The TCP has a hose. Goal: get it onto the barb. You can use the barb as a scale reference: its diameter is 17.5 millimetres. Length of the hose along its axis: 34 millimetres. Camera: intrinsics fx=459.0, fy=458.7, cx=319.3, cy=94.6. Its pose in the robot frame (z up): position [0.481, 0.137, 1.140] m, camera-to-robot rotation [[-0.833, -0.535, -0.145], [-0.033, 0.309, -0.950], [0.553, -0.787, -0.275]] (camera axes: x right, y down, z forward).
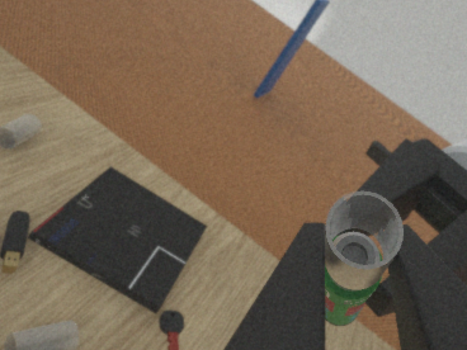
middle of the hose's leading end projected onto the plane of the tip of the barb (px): (354, 258)
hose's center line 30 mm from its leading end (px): (363, 232)
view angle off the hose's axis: 12.4 degrees

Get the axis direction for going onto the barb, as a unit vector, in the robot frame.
[-0.40, -0.65, -0.64]
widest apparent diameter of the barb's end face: 43 px
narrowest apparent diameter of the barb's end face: 41 px
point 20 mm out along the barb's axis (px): (359, 241)
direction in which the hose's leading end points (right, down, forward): [0.00, 0.51, 0.86]
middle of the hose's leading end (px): (355, 256)

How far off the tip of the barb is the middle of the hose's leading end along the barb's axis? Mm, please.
Unclear from nearly end-on: about 0 to 14 mm. A look from the side would help.
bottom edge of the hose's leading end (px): (356, 289)

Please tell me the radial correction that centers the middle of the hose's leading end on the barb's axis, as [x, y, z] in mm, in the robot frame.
[0.3, -0.6, 0.4]

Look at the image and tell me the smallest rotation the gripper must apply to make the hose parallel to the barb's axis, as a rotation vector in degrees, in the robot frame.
[0, 0, 0]
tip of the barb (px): (354, 255)
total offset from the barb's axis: 0.8 mm
